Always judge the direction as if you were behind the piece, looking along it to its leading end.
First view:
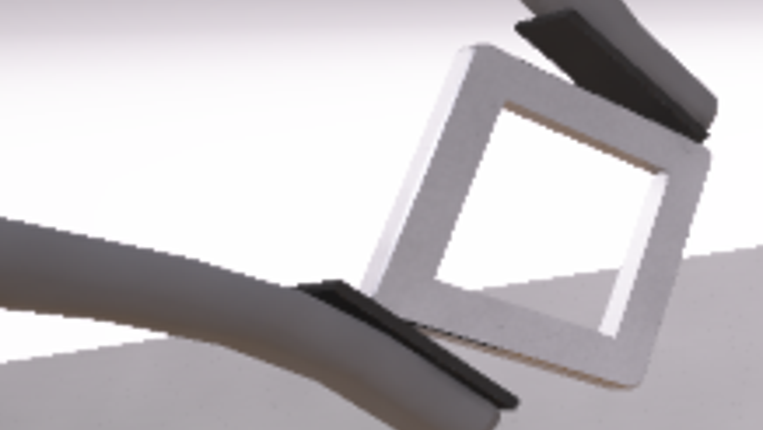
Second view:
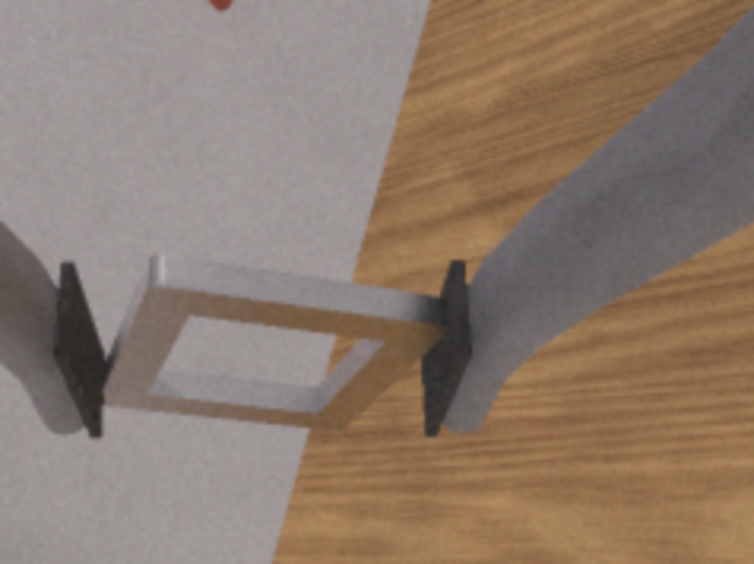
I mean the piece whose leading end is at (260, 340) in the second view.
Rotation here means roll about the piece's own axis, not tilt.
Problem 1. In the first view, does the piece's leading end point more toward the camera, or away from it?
toward
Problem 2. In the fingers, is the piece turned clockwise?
yes
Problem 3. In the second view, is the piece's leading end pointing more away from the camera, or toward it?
away
